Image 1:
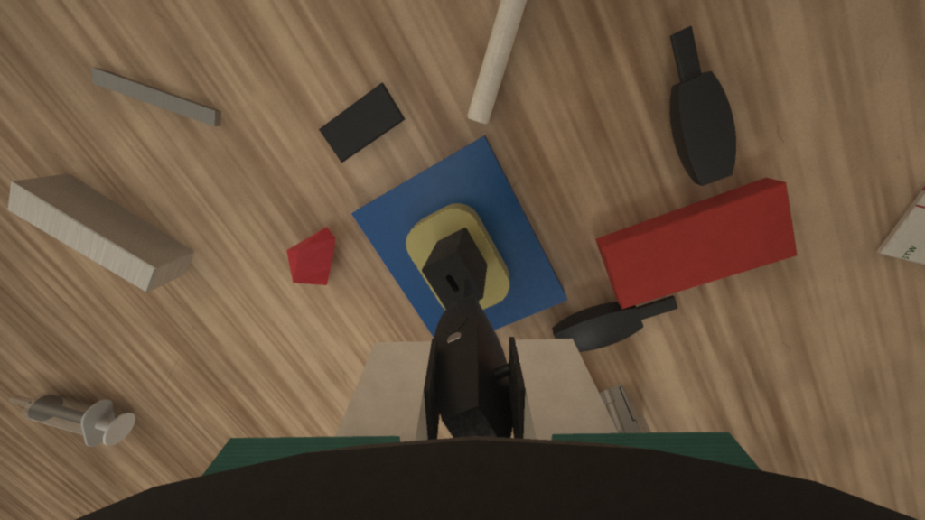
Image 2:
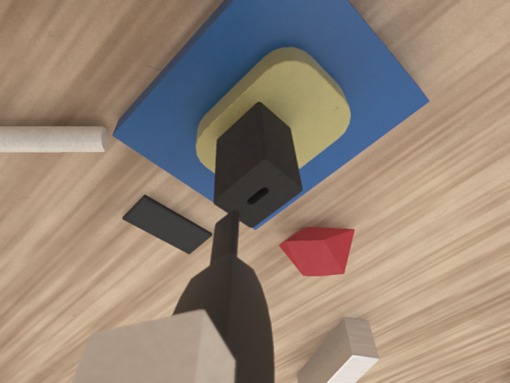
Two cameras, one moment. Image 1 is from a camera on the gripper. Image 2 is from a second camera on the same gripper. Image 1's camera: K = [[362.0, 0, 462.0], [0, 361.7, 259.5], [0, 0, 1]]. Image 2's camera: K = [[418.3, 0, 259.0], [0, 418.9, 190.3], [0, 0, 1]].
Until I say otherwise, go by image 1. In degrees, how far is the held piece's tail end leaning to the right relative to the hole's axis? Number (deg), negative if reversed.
5
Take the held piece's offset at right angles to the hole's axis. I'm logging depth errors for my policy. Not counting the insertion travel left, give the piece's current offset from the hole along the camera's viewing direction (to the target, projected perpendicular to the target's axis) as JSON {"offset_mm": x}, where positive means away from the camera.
{"offset_mm": -8}
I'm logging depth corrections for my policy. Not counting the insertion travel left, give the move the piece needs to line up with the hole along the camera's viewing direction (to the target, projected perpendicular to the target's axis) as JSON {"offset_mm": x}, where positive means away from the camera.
{"offset_mm": 8}
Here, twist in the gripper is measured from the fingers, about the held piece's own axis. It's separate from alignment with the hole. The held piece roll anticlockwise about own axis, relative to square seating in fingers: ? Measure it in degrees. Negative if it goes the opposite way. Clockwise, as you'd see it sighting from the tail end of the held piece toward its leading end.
25
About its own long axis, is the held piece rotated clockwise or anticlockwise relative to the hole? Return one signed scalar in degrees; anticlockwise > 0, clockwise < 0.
-2
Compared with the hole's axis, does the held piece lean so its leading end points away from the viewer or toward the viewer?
away
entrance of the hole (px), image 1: (452, 283)
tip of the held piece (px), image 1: (471, 288)
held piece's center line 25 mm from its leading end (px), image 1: (472, 329)
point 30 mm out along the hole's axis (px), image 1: (438, 327)
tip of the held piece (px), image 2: (227, 219)
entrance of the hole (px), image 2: (257, 196)
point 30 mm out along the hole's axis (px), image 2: (264, 285)
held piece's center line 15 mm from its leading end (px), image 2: (222, 264)
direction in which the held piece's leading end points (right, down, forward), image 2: [0.00, -0.58, 0.81]
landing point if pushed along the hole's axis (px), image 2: (227, 179)
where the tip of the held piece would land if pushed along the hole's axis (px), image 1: (475, 269)
